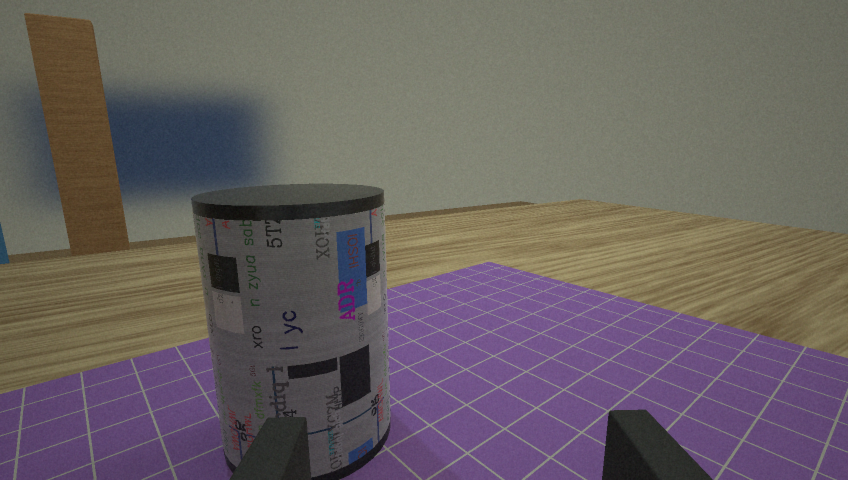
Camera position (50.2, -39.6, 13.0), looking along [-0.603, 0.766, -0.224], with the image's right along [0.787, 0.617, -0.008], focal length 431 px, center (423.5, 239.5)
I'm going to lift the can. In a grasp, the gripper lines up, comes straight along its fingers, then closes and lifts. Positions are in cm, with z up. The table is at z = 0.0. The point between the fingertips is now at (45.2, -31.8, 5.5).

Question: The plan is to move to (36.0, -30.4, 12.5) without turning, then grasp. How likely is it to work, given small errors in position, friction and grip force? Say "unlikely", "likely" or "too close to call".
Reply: unlikely
